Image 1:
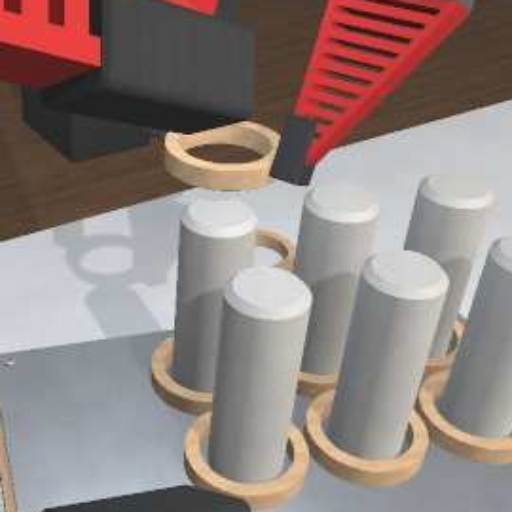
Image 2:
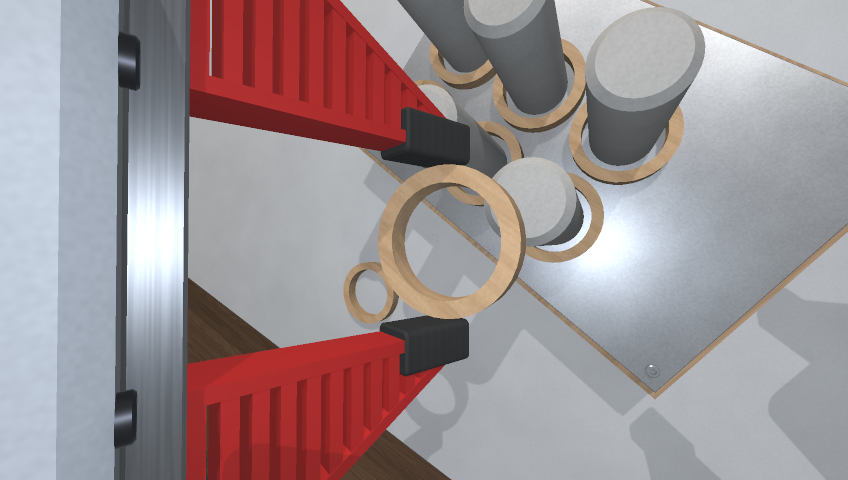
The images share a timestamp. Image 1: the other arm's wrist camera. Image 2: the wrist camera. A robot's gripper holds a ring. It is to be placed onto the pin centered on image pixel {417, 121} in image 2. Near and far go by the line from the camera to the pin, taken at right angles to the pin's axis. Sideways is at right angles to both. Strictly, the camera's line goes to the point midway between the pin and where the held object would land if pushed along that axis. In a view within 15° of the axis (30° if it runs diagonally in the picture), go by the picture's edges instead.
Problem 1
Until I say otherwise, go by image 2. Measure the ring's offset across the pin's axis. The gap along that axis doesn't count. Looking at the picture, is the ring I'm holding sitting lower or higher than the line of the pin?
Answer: lower
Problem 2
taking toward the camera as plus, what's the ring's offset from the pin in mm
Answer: +24.5 mm
